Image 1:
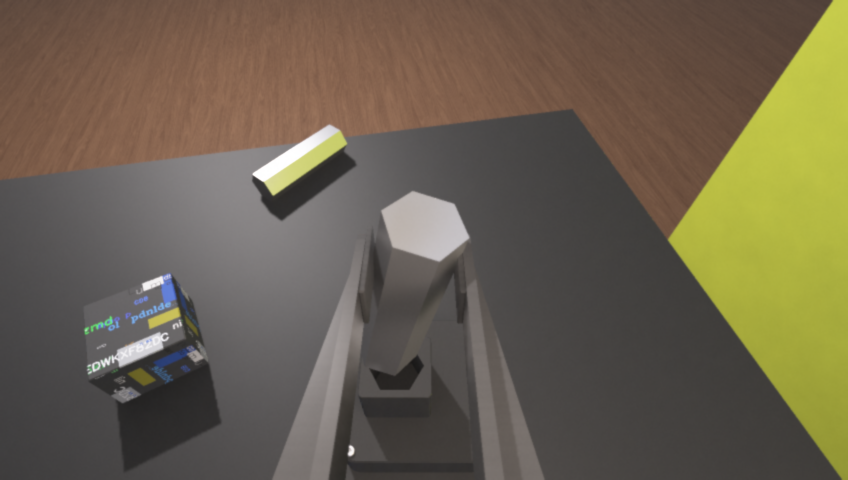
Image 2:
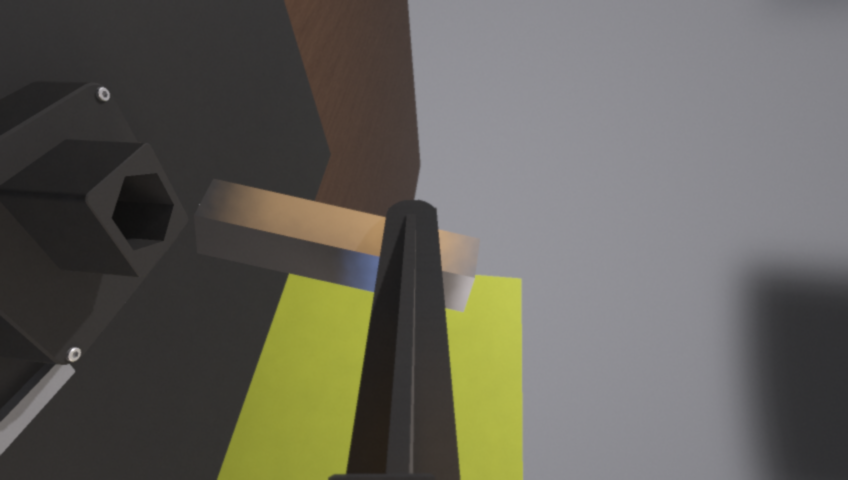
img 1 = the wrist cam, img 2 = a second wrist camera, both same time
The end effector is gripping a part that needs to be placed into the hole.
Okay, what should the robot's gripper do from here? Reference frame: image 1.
Swing the part's rear end 11° left and 2° away from the camera, pivoting on its tip. Turn it 13° counterclockwise, as seen from its rear end. Move the part 3.0 mm right and 2.7 mm away from the camera. Then guide it straight in.
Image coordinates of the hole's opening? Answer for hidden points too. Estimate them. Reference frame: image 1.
(395, 365)
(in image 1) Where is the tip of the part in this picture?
(387, 346)
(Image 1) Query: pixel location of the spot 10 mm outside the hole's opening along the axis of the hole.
(394, 357)
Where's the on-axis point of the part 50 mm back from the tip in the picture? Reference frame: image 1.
(404, 291)
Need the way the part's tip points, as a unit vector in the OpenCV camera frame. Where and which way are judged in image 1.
[-0.20, 0.62, 0.76]
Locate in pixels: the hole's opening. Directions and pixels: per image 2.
(145, 210)
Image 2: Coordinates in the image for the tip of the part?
(215, 216)
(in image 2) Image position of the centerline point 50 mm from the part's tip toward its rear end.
(357, 248)
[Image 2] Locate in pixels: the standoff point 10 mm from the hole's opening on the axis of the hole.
(171, 212)
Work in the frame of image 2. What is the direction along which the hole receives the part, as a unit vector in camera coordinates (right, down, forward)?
[-0.99, -0.07, 0.11]
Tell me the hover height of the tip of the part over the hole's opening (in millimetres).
29.5 mm
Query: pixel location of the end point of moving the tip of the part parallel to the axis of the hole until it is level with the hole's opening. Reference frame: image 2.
(137, 211)
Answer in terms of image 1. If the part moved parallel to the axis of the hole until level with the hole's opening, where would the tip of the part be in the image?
(390, 371)
